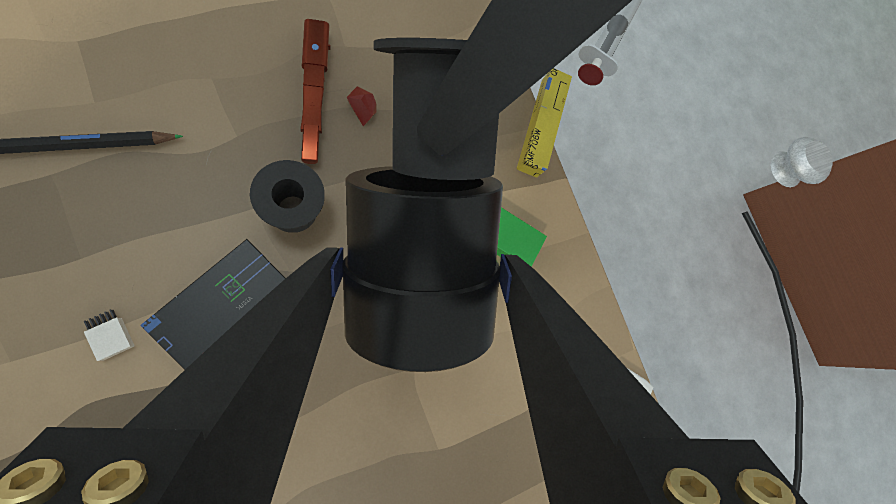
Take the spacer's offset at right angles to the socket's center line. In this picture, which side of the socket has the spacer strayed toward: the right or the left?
It has strayed toward the right.
